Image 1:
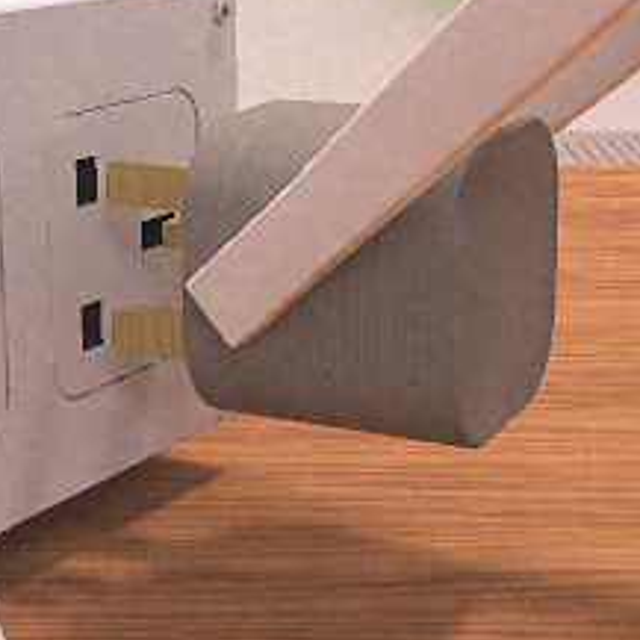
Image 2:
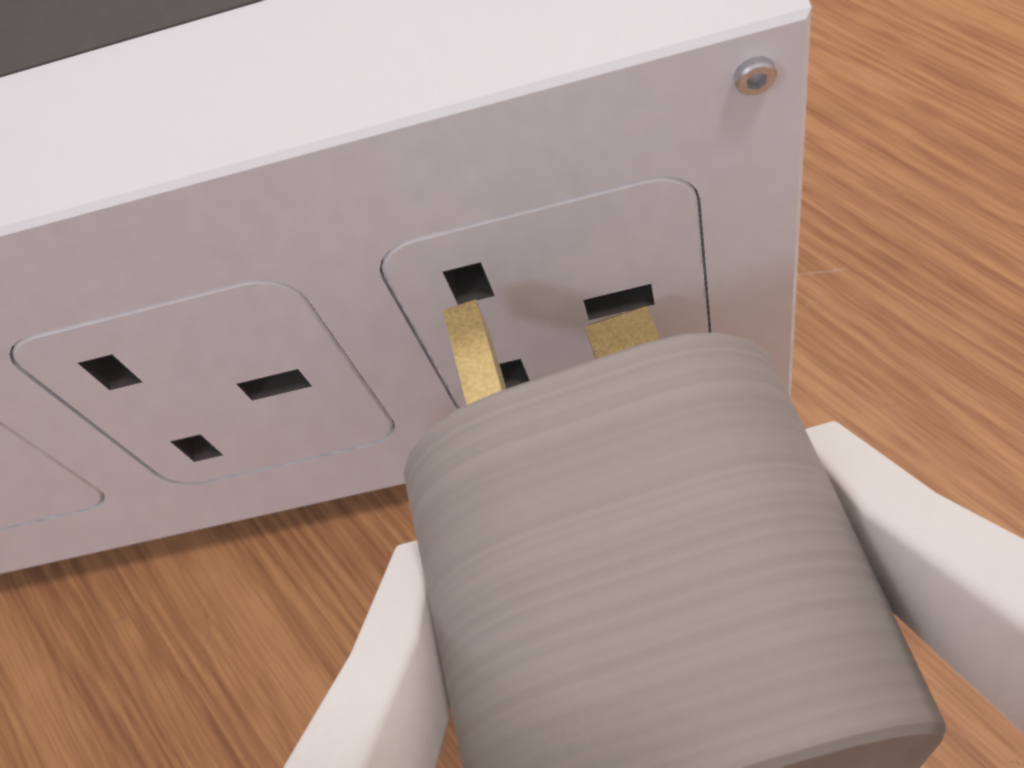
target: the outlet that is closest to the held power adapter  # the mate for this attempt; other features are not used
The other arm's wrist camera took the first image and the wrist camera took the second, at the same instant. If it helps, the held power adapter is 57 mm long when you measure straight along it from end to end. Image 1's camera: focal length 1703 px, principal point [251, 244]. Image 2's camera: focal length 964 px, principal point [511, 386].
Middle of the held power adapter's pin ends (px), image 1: [148, 240]
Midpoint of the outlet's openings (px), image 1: [128, 241]
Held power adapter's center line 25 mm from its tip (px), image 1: [297, 256]
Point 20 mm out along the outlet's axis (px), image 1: [237, 258]
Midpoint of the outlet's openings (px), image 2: [562, 316]
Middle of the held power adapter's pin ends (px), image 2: [560, 341]
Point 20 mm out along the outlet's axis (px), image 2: [589, 452]
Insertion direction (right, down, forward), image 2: [-0.13, -0.84, 0.52]
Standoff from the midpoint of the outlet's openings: 4.3 mm
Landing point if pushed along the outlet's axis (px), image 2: [554, 313]
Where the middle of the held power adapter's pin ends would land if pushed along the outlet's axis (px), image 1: [125, 236]
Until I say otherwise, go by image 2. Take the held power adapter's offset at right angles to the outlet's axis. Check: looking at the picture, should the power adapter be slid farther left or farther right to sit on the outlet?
Farther right
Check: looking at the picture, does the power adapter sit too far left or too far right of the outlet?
Too far left
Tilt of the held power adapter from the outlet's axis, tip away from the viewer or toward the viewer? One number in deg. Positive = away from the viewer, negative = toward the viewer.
1
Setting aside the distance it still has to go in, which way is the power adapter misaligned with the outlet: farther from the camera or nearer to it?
Nearer
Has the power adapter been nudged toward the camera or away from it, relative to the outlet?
Toward it
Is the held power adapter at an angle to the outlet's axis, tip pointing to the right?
No
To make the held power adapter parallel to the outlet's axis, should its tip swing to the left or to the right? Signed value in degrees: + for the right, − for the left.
6
